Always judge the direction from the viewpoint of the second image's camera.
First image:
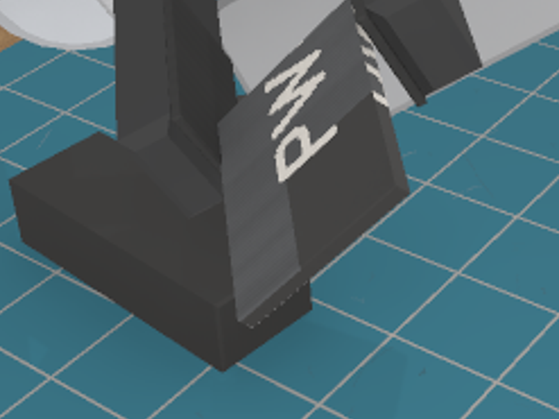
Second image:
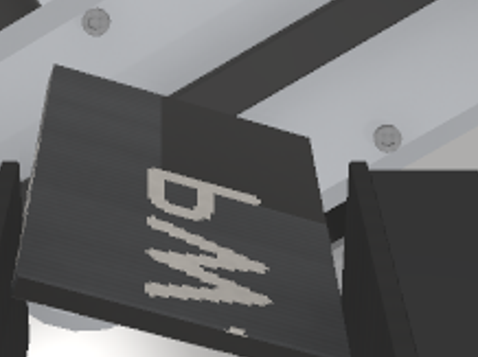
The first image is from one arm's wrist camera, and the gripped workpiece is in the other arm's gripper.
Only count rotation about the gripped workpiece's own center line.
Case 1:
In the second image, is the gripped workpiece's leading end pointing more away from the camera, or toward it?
away

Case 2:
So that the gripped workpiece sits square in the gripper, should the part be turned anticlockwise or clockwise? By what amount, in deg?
18.4 degrees anticlockwise
